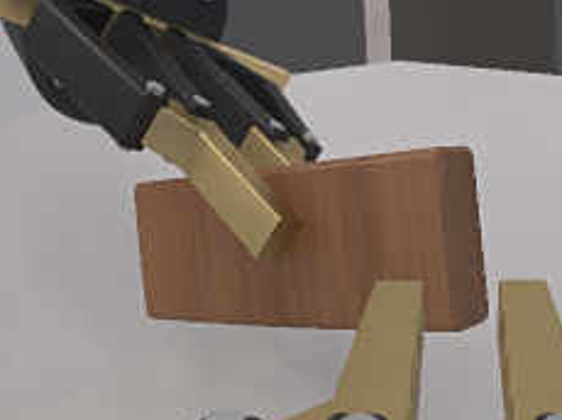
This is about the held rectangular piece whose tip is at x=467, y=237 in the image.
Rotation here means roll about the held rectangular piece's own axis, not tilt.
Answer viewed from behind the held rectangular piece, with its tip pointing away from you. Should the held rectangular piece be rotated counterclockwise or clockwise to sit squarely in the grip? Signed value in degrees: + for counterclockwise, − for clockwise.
12
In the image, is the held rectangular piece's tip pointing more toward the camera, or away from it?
toward
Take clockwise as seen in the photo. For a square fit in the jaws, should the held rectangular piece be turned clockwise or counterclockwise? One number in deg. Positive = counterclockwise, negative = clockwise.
-12
